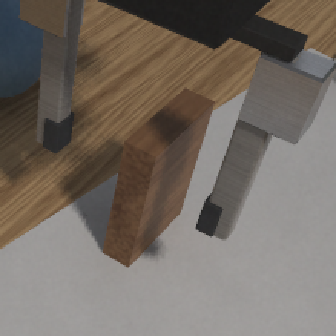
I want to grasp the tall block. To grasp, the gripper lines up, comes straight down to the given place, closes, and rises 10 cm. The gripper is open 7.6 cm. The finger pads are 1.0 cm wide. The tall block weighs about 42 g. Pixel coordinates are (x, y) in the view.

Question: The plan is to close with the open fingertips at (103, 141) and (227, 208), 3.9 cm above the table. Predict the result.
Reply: It's held firmly, and lifts cleanly.
